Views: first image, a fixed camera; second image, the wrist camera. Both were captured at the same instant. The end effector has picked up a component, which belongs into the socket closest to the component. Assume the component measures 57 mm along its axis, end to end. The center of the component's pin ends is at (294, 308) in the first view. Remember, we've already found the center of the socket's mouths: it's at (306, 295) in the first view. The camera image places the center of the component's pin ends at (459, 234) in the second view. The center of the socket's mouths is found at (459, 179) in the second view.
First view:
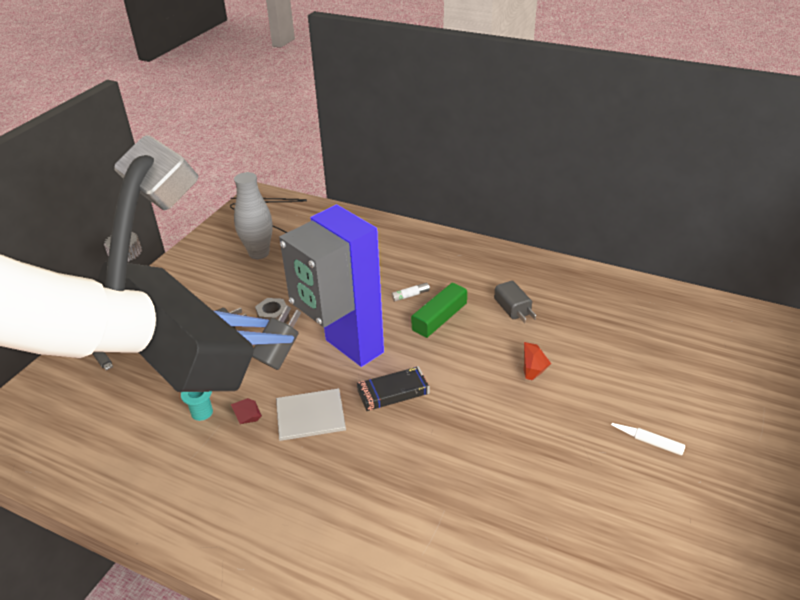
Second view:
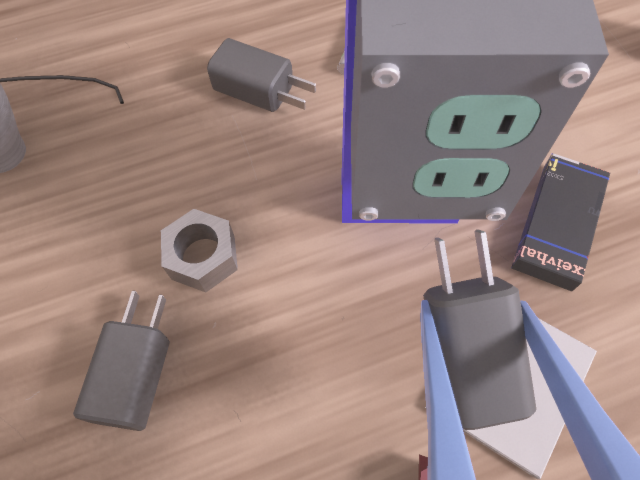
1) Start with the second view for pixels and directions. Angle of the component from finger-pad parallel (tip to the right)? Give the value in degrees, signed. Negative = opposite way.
-11
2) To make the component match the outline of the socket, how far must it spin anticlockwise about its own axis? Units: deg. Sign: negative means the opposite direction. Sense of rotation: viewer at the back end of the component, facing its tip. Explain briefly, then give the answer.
Across its tip, its midline runs from (436, 239) to (482, 230)
Matched to the socket, that would run from (436, 239) to (482, 230)
So it's rolled about 0°
=> 0
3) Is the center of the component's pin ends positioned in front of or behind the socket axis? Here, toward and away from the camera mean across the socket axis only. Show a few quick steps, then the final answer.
The second view: tip at (459, 234), socket at (459, 179)
The first view: tip at (294, 308), socket at (306, 295)
Let g be the gap along the axis, d the offset away from the second view's camera, and s the offset to the right in the second view
s ≈ -2.0 mm
In the second view it looks 16.5 mm out along the axis: 0.86 g + 0.52 d = 16.5
In the first view it looks 4.7 mm across the axis (down is positive): 0.88 d + 0.47 s = 4.7
Solving: g = 15.3 mm, d = 6.4 mm
=> Behind
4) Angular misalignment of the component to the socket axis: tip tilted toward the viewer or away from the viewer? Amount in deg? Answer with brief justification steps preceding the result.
If it were straight, the component would be seen about 64° from end-on
It's seen about 99° from end-on
Its back end leans 99 - 64 = 35° away from the viewer, so its tip points toward the viewer
=> Toward, 35°
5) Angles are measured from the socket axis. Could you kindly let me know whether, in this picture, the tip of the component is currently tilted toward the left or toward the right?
The tip is tilted toward the left.
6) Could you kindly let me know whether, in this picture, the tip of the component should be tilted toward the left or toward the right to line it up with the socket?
The tip should be tilted toward the right.
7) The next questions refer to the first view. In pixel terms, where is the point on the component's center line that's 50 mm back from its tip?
(267, 356)
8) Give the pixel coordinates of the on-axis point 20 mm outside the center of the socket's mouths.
(289, 305)
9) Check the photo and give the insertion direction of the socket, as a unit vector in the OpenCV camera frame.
[0.73, -0.45, 0.52]
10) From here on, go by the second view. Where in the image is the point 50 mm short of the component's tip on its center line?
(484, 389)
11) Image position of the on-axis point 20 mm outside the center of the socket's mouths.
(466, 238)
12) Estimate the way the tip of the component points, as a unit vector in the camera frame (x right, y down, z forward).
[-0.19, -0.97, -0.12]
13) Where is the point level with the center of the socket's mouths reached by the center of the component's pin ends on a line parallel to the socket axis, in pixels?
(454, 190)
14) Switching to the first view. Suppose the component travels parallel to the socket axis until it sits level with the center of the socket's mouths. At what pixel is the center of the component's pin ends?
(307, 301)
